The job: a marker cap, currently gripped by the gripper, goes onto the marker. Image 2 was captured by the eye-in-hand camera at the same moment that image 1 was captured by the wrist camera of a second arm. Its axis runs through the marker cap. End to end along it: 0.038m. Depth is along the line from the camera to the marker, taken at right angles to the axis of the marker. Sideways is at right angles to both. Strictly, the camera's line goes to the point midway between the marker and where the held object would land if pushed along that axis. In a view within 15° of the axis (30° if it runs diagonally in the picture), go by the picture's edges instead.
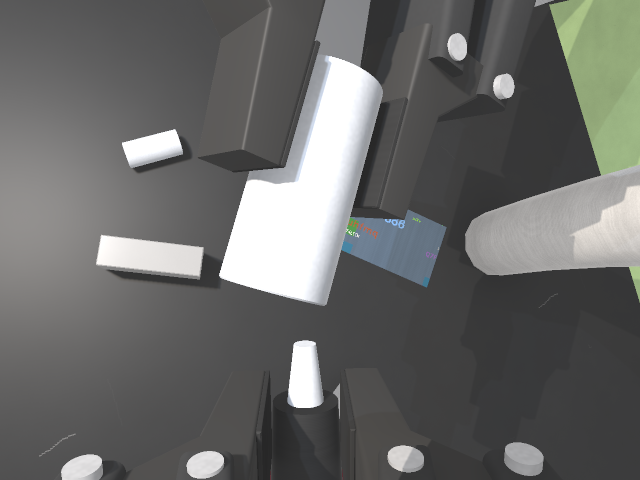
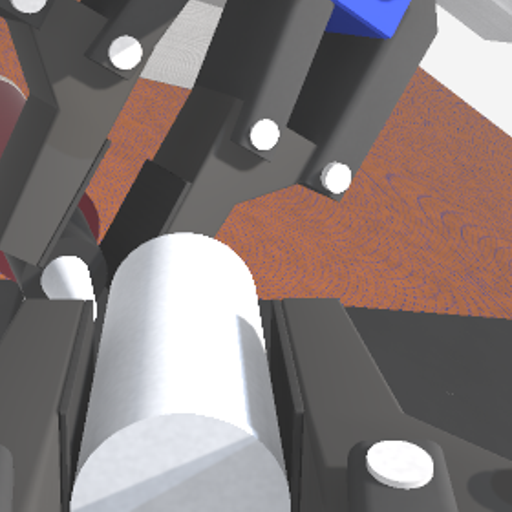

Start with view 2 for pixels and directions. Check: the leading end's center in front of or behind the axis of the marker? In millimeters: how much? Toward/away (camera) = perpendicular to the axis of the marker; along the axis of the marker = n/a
In front, 0.9 mm

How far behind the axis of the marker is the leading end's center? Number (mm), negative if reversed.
-0.9

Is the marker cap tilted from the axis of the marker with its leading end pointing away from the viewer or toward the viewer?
Away

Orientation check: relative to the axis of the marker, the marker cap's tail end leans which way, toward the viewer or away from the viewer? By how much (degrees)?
Toward, 9 degrees

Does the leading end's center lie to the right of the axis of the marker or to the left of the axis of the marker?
Right

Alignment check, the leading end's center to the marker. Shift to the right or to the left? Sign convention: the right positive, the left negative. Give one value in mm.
-11.9

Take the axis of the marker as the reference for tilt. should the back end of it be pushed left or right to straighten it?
right
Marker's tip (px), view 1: (304, 343)
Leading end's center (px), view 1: (272, 291)
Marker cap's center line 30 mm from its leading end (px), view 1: (319, 123)
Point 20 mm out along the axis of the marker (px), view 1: (303, 239)
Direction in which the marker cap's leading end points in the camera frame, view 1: [-0.26, 0.96, -0.10]
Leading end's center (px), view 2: (182, 301)
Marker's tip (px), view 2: (81, 313)
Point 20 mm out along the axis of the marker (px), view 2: (119, 394)
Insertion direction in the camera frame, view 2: [-0.36, -0.22, 0.91]
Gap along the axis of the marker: 12.3 mm
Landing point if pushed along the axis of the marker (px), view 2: (154, 261)
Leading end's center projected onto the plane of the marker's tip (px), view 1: (274, 363)

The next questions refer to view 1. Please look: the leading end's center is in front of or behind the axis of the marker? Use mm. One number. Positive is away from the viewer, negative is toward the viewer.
-10.5
